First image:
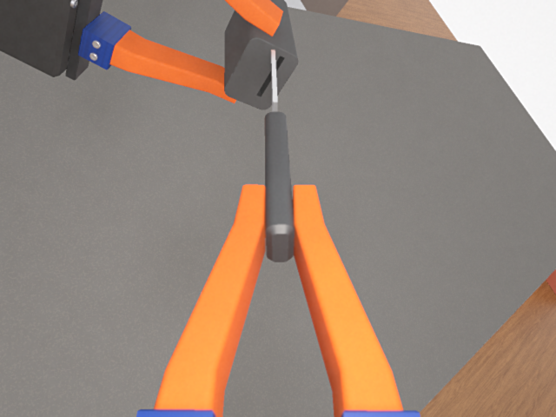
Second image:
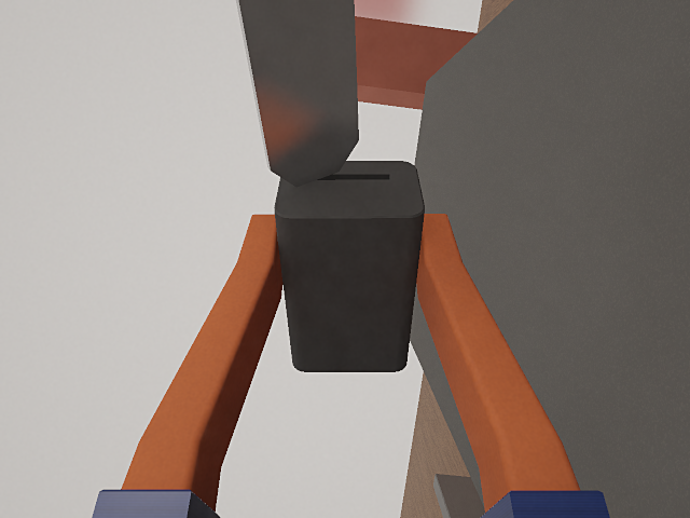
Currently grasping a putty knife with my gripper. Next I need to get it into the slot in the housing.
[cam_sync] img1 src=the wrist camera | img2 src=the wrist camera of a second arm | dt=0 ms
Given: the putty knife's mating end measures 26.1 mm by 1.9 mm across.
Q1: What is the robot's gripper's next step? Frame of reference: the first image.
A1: Swing the putty knife's tail end 3° right and 5° away from the camera, pivoting on its leading end. Roll it 29° clockwise, as seen from its tail end. Move the putty knife 2.3 mm left and 6.4 mm away from the camera. Then push it straight in.
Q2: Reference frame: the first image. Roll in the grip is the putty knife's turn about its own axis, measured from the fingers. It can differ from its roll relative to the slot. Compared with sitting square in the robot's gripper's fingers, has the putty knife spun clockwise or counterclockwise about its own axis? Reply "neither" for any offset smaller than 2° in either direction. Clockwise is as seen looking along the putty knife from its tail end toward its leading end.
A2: neither
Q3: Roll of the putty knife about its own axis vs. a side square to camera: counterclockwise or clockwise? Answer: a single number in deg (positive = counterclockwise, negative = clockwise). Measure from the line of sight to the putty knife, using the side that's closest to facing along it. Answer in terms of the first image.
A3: -2
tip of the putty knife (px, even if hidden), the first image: (273, 66)
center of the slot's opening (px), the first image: (270, 77)
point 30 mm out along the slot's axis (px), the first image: (274, 112)
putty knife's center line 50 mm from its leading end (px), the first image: (275, 122)
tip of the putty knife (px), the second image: (317, 178)
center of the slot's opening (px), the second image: (341, 177)
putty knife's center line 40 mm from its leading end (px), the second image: (300, 27)
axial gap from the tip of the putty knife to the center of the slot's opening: 0.6 mm
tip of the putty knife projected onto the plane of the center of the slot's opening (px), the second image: (317, 180)
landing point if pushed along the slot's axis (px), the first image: (273, 66)
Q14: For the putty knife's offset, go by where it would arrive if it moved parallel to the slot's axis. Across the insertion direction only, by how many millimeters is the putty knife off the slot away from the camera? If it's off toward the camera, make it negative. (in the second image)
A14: -1.5 mm
